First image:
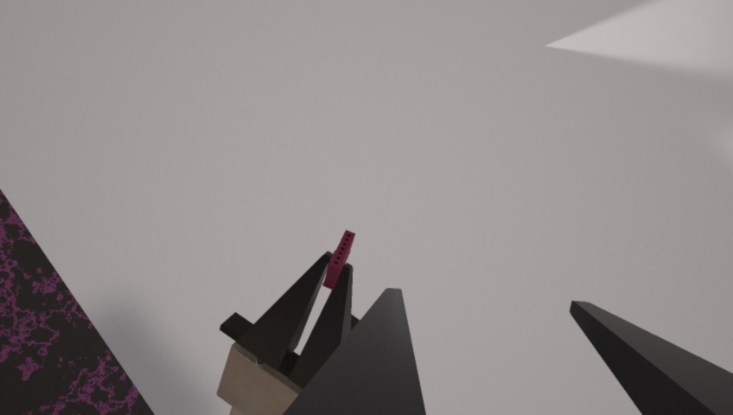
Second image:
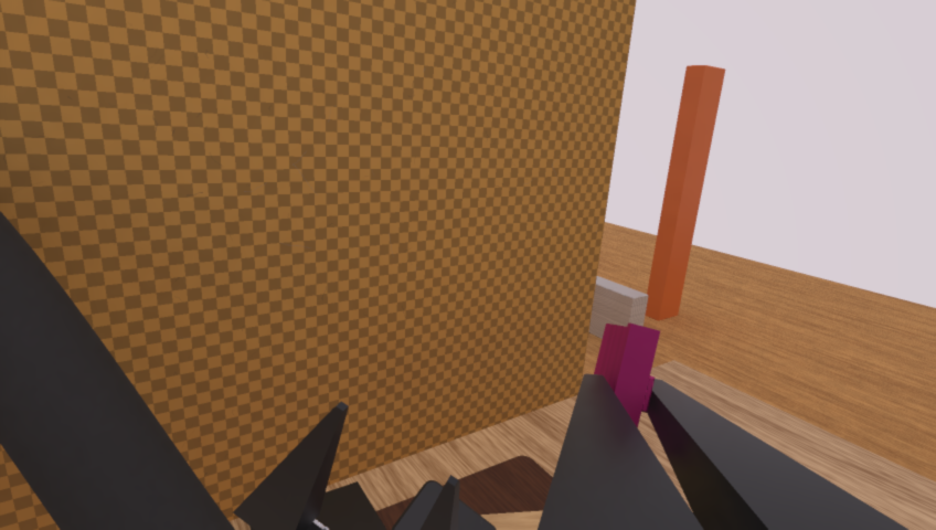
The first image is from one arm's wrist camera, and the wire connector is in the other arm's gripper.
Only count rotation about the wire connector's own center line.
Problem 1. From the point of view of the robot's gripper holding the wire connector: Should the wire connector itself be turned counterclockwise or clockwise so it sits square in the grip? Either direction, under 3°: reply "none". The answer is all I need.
counterclockwise
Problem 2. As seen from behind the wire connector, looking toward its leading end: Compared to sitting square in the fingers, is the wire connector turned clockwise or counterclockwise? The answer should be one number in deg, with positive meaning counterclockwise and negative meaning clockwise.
-11
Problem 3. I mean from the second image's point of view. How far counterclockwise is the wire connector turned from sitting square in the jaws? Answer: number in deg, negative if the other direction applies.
-11
